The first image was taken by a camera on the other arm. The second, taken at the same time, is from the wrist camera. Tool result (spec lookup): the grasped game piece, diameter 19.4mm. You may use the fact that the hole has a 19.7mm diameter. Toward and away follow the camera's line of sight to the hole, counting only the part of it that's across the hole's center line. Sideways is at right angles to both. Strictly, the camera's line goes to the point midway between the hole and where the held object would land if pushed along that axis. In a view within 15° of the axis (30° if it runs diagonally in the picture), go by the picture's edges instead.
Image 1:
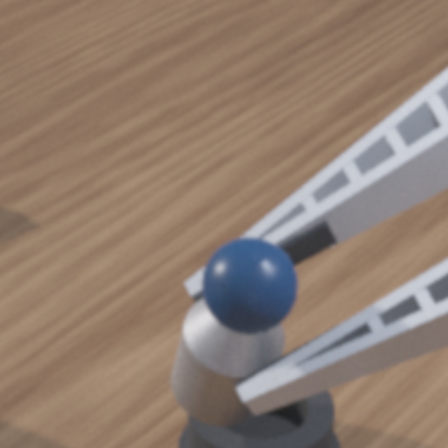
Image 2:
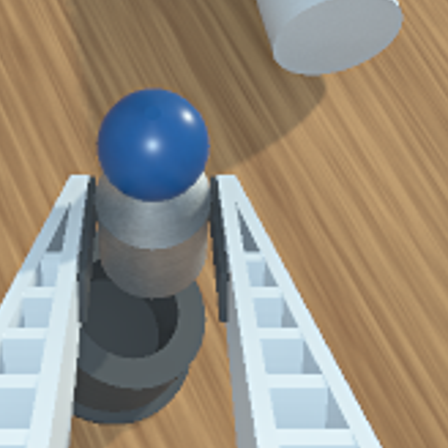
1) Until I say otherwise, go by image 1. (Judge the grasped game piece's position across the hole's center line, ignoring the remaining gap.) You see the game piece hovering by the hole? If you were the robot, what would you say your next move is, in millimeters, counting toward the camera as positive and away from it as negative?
-1.4 mm
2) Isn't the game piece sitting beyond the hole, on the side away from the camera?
No
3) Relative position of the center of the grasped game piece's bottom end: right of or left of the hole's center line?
Left
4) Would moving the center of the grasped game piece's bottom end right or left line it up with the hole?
Right
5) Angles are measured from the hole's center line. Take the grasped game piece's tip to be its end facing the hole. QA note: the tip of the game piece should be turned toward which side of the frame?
Right
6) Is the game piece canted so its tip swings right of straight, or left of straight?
Left
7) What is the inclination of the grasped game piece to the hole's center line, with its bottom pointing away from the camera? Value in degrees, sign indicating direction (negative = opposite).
+17
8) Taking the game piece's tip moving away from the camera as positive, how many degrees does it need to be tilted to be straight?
-17°
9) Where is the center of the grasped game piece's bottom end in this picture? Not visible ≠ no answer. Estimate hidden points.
(218, 386)
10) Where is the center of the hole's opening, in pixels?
(261, 406)
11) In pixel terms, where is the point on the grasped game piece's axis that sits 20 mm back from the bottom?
(236, 330)
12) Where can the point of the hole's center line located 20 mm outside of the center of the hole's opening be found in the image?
(264, 329)
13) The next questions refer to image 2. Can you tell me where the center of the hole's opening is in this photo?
(127, 305)
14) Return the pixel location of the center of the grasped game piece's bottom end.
(152, 249)
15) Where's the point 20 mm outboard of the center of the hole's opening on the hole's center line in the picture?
(165, 254)
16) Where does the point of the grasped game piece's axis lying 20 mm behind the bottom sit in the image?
(152, 193)
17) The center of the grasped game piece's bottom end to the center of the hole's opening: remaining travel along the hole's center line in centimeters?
0.64 cm
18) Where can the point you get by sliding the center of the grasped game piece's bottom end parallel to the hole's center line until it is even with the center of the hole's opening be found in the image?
(141, 265)
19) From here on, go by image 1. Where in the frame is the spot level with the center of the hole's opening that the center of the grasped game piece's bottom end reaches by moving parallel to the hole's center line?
(218, 409)
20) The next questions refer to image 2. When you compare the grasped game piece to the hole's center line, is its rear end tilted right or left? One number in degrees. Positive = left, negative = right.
+16
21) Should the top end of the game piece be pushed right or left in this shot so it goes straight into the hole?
Right.
